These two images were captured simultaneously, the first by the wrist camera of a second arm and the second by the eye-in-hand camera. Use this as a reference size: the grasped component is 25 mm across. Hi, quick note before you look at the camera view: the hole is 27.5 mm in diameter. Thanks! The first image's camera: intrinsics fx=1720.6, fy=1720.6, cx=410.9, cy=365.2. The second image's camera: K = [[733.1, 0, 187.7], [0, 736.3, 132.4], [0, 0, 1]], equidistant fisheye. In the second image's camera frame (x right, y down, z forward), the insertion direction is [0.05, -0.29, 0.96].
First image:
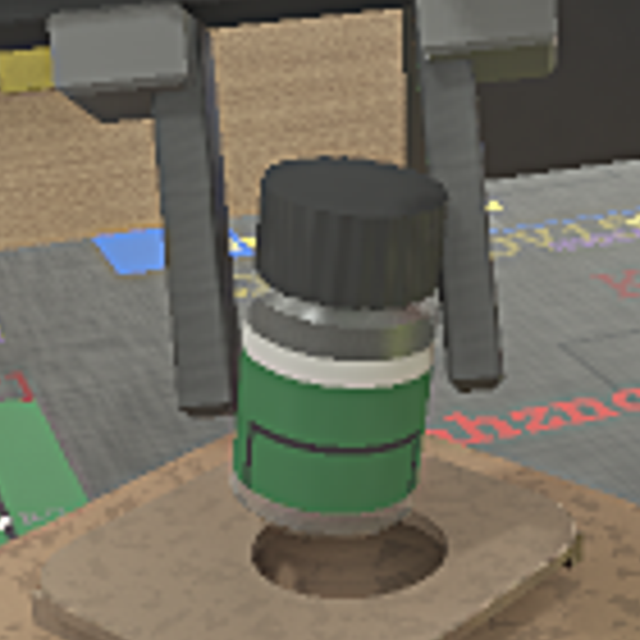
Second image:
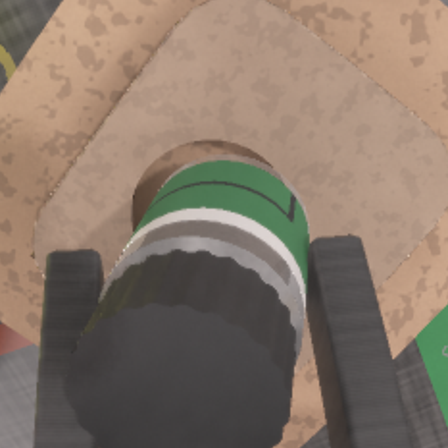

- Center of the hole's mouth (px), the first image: [349, 547]
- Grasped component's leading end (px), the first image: [322, 500]
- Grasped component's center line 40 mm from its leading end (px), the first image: [351, 223]
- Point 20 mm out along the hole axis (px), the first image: [345, 417]
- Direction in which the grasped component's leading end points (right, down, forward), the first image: [-0.11, 0.91, 0.40]
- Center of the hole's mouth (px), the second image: [211, 217]
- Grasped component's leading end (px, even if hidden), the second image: [230, 225]
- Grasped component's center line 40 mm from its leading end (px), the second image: [184, 373]
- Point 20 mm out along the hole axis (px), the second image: [207, 272]
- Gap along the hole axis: 8.6 mm
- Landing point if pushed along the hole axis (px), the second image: [230, 204]
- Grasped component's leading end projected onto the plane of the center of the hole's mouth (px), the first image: [324, 555]
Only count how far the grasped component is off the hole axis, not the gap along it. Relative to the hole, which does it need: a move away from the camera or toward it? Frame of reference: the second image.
away
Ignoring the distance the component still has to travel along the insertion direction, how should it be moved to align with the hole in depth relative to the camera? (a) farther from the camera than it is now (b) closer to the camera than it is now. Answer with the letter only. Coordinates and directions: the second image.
a
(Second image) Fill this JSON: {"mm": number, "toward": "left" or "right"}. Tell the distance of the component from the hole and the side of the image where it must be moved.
{"mm": 3.2, "toward": "left"}
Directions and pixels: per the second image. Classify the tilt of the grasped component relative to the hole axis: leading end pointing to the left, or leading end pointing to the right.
Right
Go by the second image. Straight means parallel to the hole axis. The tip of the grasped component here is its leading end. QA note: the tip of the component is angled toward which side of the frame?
Right
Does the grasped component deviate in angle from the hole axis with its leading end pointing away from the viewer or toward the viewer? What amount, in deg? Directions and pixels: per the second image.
0 degrees
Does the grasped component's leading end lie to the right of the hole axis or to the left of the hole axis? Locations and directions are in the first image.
Left
